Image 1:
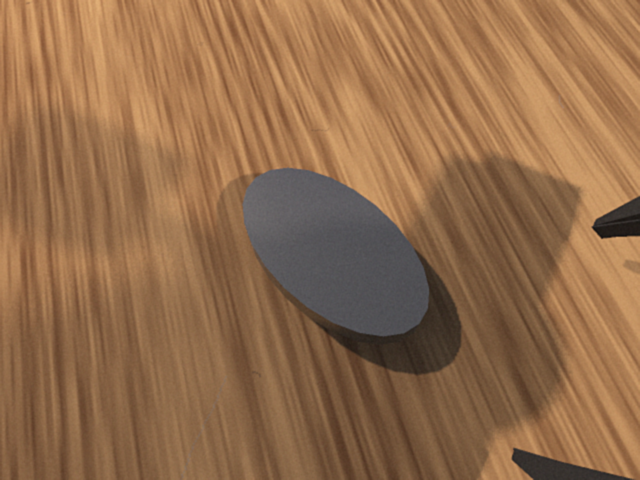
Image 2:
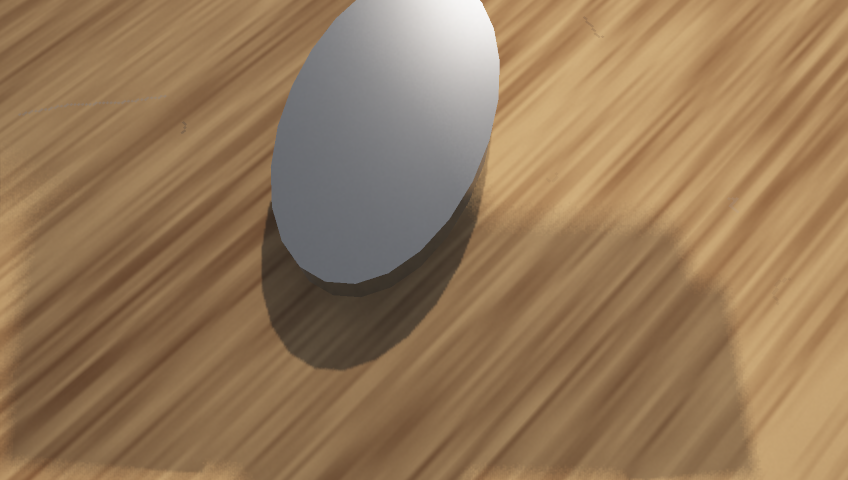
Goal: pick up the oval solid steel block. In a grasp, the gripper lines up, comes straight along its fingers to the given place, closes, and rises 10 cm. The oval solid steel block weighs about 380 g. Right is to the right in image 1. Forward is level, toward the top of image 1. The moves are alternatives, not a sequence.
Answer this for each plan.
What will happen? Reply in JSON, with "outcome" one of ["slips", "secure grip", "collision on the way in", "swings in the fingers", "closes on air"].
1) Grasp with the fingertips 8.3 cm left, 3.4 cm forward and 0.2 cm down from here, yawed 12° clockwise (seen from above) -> {"outcome": "secure grip"}
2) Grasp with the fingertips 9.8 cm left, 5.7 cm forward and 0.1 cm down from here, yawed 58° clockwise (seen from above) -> {"outcome": "slips"}
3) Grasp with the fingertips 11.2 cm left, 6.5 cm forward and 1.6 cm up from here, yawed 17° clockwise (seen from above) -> {"outcome": "closes on air"}
